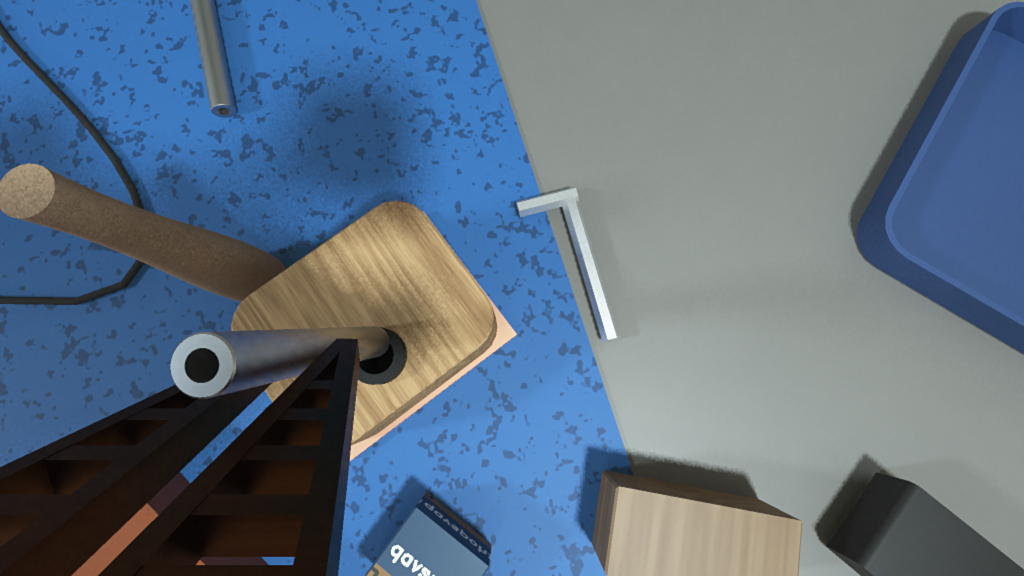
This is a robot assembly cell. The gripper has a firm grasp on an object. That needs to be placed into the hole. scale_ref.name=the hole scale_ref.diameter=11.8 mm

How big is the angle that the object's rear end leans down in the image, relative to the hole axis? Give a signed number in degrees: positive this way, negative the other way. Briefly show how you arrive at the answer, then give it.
Tip at (374,341)
50 mm back along its center line: (301,351)
If it were straight, that would be at (305,325)
The difference has a component of 26.8 px down in the image
At about 4.83 px/mm, that's 26.8 / 4.83 = 5.5 mm
Its rear end leans asin(5.5 / 50) = 6° that way, so its tip points up in the image
=> 6
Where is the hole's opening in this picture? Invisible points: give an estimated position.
(375,355)
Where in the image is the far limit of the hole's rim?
(357,352)
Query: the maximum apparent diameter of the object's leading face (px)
31 px
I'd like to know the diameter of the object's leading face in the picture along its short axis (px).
30 px
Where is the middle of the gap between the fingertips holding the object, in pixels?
(316,349)
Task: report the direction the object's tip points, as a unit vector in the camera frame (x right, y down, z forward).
[0.01, 0.06, 1.00]
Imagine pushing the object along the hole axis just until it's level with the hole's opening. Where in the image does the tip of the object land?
(375,342)
